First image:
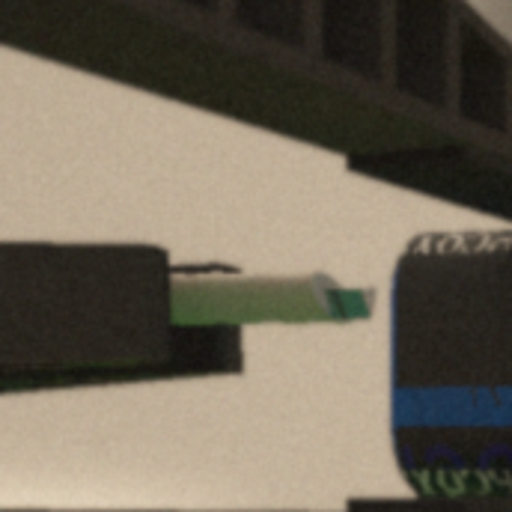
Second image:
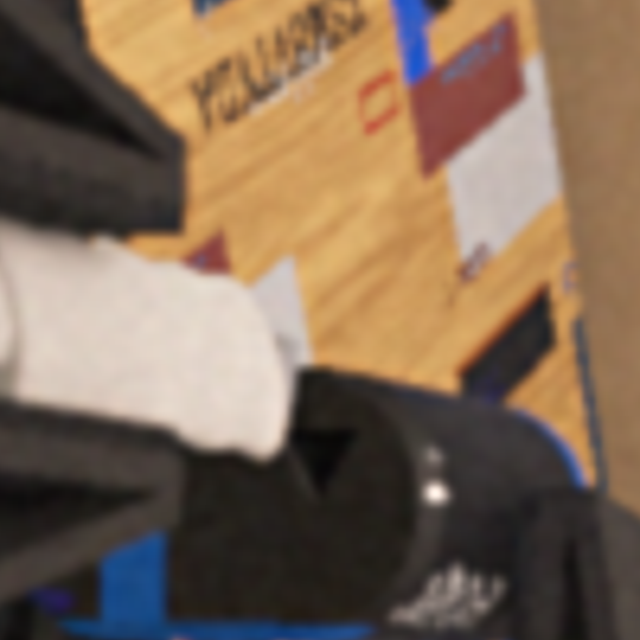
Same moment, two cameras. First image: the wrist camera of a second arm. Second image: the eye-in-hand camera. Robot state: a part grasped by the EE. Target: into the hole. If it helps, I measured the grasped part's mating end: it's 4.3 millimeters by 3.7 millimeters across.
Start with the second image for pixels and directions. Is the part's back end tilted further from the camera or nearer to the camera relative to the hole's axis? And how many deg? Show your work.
Tip at [276, 373]
30 mm back along its center line: [19, 317]
If it were straight, that would be at [8, 316]
The difference has a component of 11.0 px nearer to the camera
At about 18.21 px/mm, that's 11.0 / 18.21 = 0.6 mm
Its back end leans asin(0.6 / 30) = 1° that way, so its tip points further from the camera
So: 1° nearer
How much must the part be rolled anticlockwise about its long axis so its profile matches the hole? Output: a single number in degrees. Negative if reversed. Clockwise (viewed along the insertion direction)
-19
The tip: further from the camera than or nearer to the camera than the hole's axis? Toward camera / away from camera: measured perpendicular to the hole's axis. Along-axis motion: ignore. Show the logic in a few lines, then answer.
The second image: tip at [276, 373], hole at [318, 453]
The first image: tip at [370, 298], hole at [433, 307]
Let g be the gap along the axis, d the offset away from the second image's camera, and s the offset downward in the second image
s ≈ -4.1 mm
In the second image it looks 3.0 mm out along the axis: 0.42 g + 0.91 d + 0.02 s = 3.0
In the first image it looks 7.1 mm out along the axis: 0.9 g - 0.01 d + 0.44 s = 7.1
Solving: g = 9.9 mm, d = -1.2 mm
So: Nearer
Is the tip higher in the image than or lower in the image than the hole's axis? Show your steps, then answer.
Tip at [276, 373], hole at [318, 453]
Gap along the axis ≈ 9.8 mm
Pushed straight in, it lands at [348, 389]
Its miss has a component of 68.8 px toward the top of the picture
Scale that way ≈ 16.93 px/mm
Offset = 68.8 / 16.93 = 4.1 mm
So: Higher
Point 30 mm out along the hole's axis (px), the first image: [194, 314]
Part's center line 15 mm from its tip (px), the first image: [253, 299]
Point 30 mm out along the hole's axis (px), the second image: [72, 411]
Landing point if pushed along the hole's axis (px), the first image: [449, 295]
